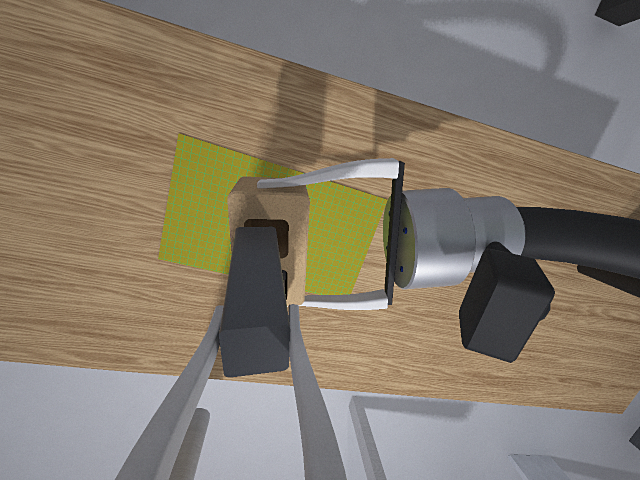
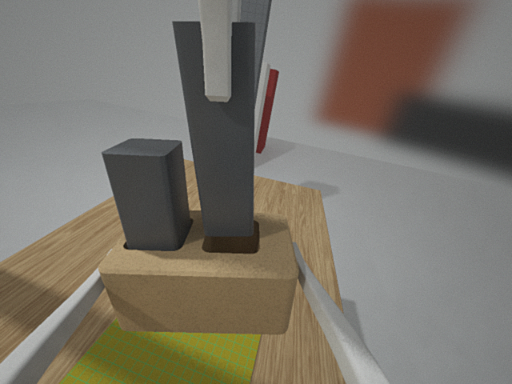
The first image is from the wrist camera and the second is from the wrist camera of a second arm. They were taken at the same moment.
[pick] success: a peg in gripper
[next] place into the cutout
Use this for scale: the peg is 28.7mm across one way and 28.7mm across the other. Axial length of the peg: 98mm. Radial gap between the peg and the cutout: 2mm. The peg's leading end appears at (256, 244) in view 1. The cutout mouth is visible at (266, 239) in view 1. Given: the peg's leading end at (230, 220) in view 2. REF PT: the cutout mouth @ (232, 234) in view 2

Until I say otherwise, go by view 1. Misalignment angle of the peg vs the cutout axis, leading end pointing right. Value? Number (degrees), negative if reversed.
-6

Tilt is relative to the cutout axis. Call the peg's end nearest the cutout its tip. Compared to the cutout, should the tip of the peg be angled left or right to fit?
Right.

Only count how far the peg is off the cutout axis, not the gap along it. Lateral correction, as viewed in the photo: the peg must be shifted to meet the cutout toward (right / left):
Right

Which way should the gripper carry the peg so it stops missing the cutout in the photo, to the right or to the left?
It should carry it to the right.

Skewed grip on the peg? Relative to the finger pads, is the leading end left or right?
left

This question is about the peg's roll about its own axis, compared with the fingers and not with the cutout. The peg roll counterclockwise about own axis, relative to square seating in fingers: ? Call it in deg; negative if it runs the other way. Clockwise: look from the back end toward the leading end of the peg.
0

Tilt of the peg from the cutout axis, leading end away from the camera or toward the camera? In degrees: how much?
1° toward

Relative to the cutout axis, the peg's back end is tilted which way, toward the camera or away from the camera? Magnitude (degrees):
1° away
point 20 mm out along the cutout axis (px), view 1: (265, 251)
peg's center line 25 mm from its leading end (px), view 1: (256, 262)
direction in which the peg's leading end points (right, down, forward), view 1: [-0.20, -0.46, 0.87]
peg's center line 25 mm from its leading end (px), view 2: (228, 186)
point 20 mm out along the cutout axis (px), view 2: (232, 206)
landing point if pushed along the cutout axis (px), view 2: (230, 227)
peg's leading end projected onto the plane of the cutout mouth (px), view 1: (257, 241)

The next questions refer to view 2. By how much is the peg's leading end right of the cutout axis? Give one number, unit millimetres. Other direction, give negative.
-1.1
